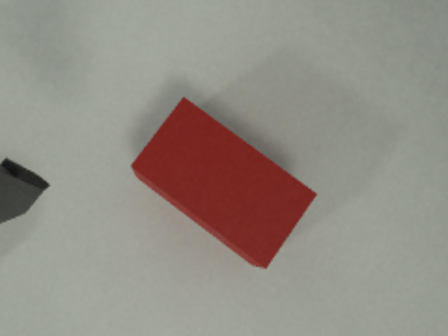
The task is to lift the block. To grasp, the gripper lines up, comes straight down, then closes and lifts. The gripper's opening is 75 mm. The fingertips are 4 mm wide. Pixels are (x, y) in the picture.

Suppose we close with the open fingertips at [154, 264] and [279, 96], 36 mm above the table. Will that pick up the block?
Yes.
